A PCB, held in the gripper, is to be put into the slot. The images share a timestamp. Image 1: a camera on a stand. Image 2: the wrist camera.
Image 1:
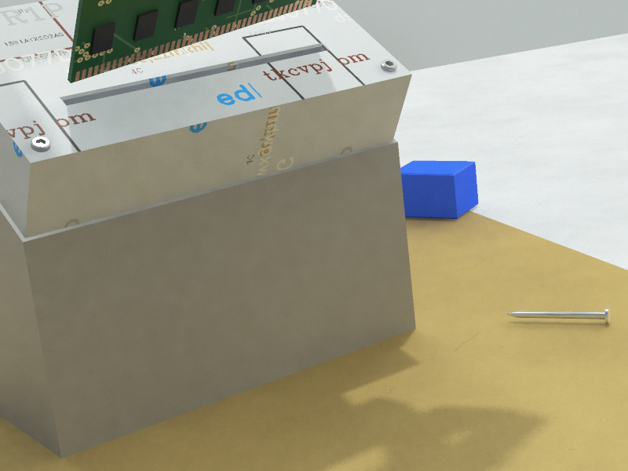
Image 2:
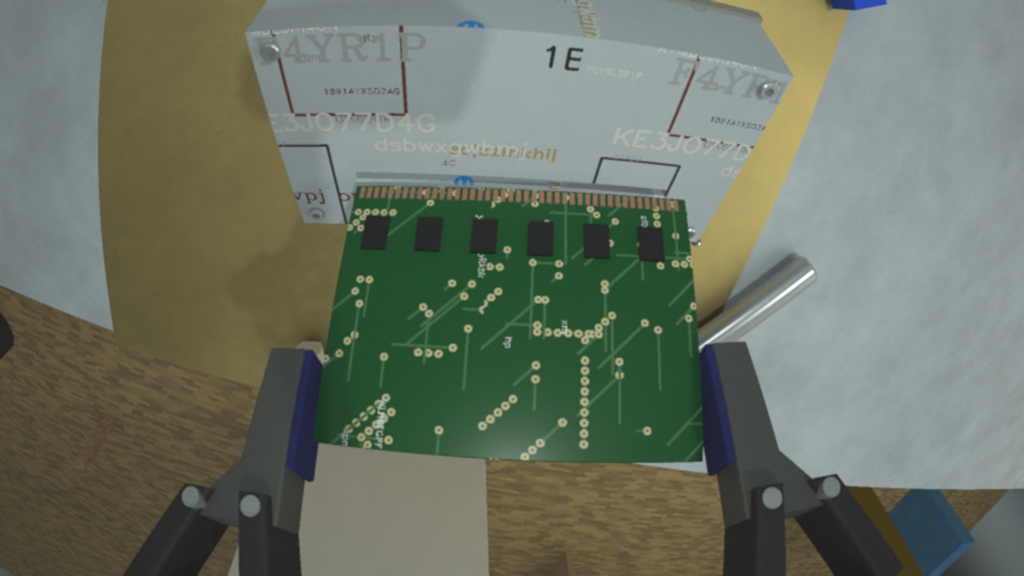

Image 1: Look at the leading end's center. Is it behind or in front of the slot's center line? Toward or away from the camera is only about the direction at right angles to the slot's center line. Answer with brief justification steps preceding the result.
Image 1: leading end at [199, 40], slot at [202, 72]
Image 2: leading end at [520, 190], slot at [515, 182]
Let g be the gap along the axis, d the offset away from image 1's camera, and s the offset to the right in image 1
s ≈ -2.5 mm
In image 1 it looks 9.1 mm out along the axis: 0.83 g + 0.55 d = 9.1
In image 2 it looks 2.1 mm out along the axis: 0.74 g - 0.5 d + 0.45 s = 2.1
Solving: g = 7.7 mm, d = 4.9 mm
Answer: Behind
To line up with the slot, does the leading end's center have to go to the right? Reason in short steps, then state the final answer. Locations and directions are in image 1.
Leading end at [199, 40], slot at [202, 72]
Gap along the axis ≈ 7.7 mm
Pushed straight in, it lands at [195, 61]
Its miss has a component of 8.5 px to the left
Scale that way ≈ 3.37 px/mm
Offset = 8.5 / 3.37 = 2.5 mm
Answer: Yes
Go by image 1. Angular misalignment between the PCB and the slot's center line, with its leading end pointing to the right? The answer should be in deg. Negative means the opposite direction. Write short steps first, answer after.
Leading end at [199, 40]
10 mm back along its center line: [205, 14]
If it were straight, that would be at [203, 11]
The difference has a component of 2.0 px to the right
At about 3.46 px/mm, that's 2.0 / 3.46 = 0.6 mm
Its tail end leans asin(0.6 / 10) = 3° that way, so its leading end points to the left
Answer: -3
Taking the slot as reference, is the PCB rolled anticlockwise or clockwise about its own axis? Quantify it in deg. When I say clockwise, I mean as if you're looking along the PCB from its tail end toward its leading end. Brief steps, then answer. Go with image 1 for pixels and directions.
Across its leading end, its midline runs from [75, 79] to [308, 4]
Matched to the slot, that would run from [68, 70] to [315, 13]
So it's rolled about 5° anticlockwise
Answer: Anticlockwise, 5°
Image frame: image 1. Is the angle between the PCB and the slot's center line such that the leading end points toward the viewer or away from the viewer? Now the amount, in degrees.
Away, 9°
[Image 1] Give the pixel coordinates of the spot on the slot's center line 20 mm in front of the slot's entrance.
[212, 14]
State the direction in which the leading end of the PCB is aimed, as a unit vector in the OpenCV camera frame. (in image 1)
[-0.24, 0.63, 0.74]
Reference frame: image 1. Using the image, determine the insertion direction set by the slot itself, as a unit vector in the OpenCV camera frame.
[-0.19, 0.75, 0.64]
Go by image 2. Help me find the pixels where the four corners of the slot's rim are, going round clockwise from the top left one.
[359, 173], [664, 191], [661, 197], [360, 180]
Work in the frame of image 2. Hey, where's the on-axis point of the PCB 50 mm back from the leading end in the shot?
[510, 379]
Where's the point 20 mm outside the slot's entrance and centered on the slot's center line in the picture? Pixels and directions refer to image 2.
[515, 240]
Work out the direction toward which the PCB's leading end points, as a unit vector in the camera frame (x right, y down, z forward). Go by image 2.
[0.05, -0.92, 0.38]
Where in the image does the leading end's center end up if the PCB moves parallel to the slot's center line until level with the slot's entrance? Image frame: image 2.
[519, 169]
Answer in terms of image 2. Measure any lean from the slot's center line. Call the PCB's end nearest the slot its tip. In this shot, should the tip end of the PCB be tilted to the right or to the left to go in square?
It should be tilted to the left.
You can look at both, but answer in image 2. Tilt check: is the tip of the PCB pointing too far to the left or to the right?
right
